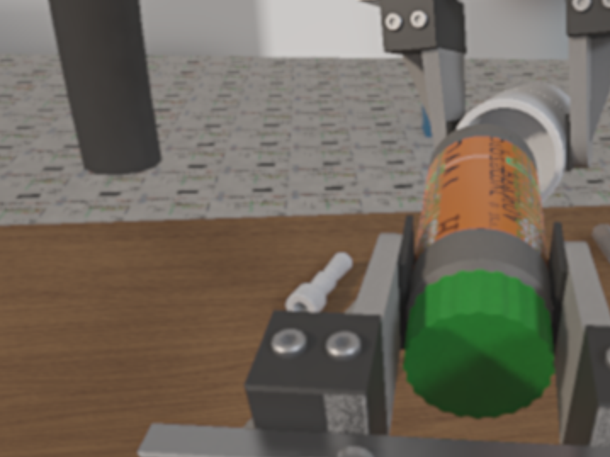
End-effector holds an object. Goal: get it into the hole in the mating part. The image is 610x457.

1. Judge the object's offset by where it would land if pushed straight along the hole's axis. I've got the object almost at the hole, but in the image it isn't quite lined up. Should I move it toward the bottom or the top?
bottom
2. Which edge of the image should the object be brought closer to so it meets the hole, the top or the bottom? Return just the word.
bottom
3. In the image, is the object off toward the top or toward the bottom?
Top
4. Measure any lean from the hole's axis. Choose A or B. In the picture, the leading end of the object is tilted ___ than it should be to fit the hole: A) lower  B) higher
B
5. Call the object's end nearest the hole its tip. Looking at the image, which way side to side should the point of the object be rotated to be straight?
Right
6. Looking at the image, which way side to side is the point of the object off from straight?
Left
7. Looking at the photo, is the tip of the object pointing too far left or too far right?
It's pointing too far left.
